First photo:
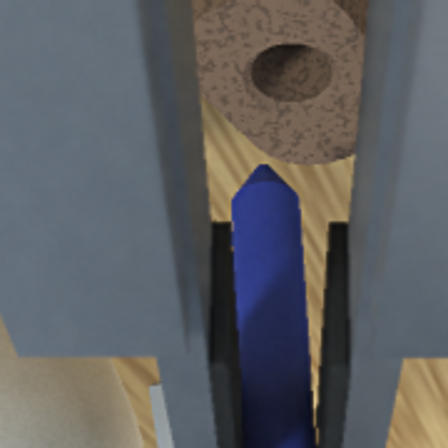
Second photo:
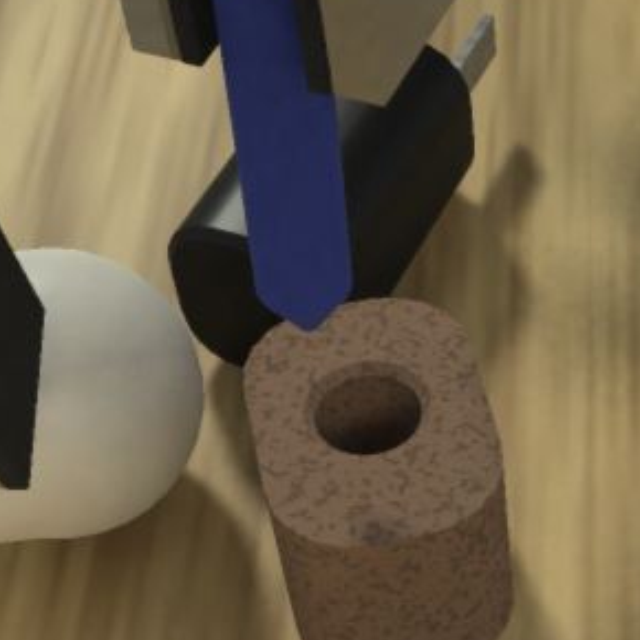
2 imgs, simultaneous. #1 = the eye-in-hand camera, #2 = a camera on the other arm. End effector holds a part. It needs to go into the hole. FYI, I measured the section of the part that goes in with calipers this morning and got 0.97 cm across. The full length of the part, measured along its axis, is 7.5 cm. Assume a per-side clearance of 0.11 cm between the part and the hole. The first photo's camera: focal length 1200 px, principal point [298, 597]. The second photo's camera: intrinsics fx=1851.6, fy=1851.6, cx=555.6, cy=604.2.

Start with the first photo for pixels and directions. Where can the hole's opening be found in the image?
[291, 79]
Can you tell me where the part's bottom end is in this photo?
[263, 168]
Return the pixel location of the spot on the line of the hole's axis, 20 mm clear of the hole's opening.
[291, 197]
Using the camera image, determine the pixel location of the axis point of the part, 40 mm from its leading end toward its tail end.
[278, 422]
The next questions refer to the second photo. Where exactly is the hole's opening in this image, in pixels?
[367, 407]
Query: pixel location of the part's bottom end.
[308, 324]
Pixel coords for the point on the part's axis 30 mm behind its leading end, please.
[280, 89]
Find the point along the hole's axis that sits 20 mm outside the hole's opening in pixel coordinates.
[345, 272]
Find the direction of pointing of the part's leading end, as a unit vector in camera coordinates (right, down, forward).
[-0.02, 0.58, 0.81]
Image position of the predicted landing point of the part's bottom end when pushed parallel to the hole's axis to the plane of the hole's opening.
[325, 413]
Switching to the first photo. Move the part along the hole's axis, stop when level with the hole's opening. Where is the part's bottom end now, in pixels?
[264, 90]
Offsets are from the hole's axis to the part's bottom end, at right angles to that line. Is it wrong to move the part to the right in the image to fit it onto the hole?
No
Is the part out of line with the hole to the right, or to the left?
left
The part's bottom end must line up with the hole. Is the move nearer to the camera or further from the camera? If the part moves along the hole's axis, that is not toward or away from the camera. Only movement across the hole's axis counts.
Nearer
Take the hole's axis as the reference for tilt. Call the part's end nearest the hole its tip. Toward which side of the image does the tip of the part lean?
Left
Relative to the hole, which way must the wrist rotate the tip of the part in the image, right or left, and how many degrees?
Right, 3 degrees
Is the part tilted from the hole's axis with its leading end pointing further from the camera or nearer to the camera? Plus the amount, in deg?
0°
